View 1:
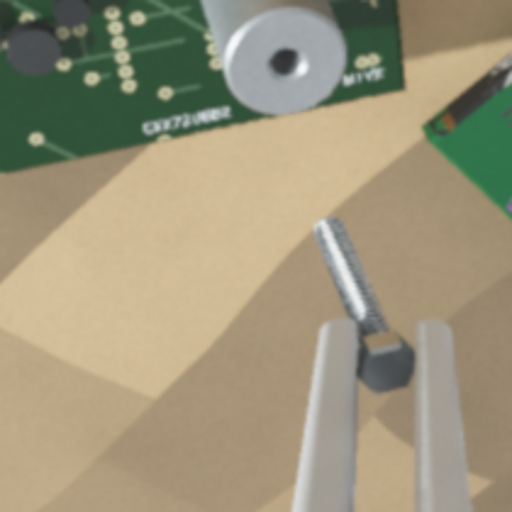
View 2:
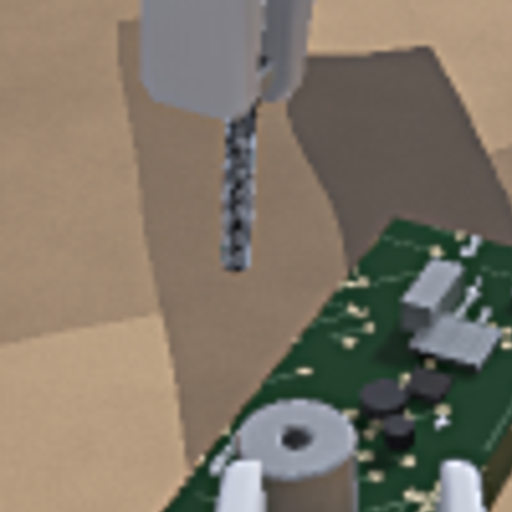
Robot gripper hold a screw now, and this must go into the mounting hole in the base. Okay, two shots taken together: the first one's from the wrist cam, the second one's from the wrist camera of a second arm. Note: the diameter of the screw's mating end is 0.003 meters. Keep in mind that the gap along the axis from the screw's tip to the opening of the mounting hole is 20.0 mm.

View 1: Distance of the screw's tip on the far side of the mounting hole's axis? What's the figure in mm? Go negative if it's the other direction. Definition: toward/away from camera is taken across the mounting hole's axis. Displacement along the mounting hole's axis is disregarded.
5.6
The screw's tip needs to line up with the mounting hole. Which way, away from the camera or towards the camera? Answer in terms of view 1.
Towards
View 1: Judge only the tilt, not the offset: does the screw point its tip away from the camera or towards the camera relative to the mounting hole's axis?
Away
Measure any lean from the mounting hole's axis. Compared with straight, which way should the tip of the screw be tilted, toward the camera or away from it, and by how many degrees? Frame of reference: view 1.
Toward the camera, 7°
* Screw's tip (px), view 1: [328, 229]
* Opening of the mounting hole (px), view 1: [287, 64]
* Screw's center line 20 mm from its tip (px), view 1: [378, 346]
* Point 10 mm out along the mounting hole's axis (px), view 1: [307, 118]
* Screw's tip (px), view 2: [235, 264]
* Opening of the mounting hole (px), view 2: [295, 436]
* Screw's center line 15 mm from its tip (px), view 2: [240, 140]
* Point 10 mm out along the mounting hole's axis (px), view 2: [290, 362]
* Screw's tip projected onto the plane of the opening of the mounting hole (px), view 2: [249, 418]
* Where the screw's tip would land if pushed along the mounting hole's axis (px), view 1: [287, 112]
